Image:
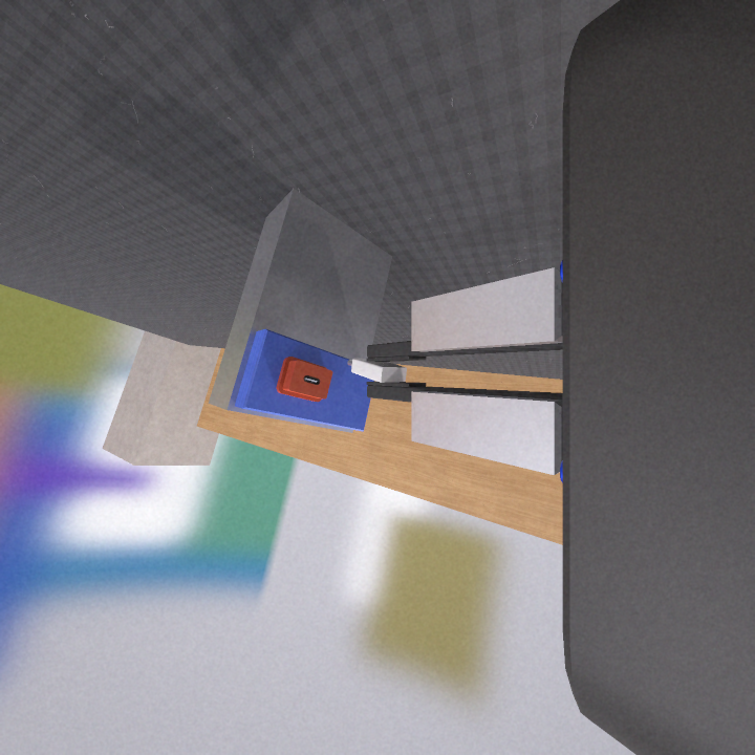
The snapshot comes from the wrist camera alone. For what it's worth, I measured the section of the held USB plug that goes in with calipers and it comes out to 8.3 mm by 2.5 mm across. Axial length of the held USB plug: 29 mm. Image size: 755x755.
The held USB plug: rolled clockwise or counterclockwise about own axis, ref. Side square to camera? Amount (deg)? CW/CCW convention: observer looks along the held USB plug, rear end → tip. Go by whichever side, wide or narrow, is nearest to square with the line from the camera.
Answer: 14° counterclockwise
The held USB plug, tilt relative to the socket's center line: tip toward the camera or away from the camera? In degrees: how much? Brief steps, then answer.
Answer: Tip at [355, 362]
20 mm back along its center line: [381, 370]
If it were straight, that would be at [384, 361]
The difference has a component of 2.4 px toward the camera
At about 1.95 px/mm, that's 2.4 / 1.95 = 1.2 mm
Its rear end leans asin(1.2 / 20) = 3° that way, so its tip points away from the camera
So: 3° away
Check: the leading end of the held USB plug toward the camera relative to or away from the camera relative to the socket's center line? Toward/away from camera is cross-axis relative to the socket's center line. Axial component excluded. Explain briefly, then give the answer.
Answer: Tip at [355, 362], socket at [312, 380]
Gap along the axis ≈ 31.7 mm
Pushed straight in, it lands at [320, 364]
Its miss has a component of 8.7 px away from the camera
Scale that way ≈ 1.76 px/mm
Offset = 8.7 / 1.76 = 4.9 mm
So: Away
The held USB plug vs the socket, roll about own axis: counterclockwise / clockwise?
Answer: Counterclockwise
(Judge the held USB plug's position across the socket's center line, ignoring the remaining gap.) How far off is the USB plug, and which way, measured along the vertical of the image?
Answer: 8.4 mm toward the top
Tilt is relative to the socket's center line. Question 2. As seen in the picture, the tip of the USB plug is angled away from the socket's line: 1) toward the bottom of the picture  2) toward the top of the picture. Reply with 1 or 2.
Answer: 2
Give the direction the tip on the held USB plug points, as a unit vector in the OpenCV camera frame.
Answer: [-0.59, -0.18, 0.79]
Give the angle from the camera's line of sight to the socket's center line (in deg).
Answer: 27
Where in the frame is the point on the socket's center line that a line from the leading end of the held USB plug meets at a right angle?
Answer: [345, 381]
